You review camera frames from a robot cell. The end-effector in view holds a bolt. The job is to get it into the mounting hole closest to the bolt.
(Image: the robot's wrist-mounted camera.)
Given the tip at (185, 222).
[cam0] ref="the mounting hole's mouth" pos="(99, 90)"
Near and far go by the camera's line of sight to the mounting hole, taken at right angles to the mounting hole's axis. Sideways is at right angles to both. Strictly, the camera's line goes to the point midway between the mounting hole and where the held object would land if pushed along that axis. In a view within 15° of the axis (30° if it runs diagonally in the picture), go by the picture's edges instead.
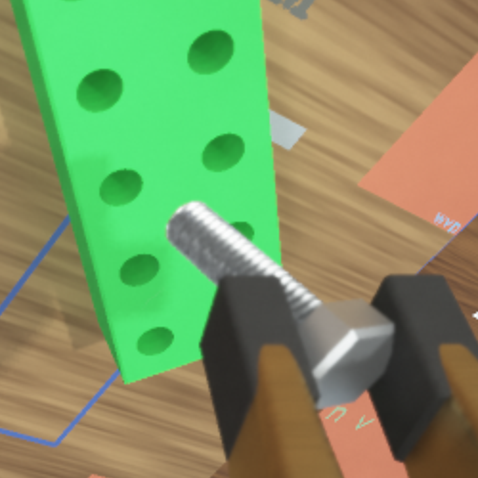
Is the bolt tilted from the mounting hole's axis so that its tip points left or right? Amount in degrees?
Left, 12.7°
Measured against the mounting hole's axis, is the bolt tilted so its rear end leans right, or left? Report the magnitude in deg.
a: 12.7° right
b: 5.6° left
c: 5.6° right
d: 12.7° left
a
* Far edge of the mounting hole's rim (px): (110, 107)
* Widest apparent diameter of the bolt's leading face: 52 px
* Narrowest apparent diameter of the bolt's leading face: 32 px
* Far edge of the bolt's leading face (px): (193, 236)
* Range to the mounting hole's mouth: 20.9 cm
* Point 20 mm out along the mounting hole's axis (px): (127, 134)
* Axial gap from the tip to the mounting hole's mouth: 52 mm
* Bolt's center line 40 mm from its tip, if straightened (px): (284, 378)
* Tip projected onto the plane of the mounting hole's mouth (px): (103, 92)
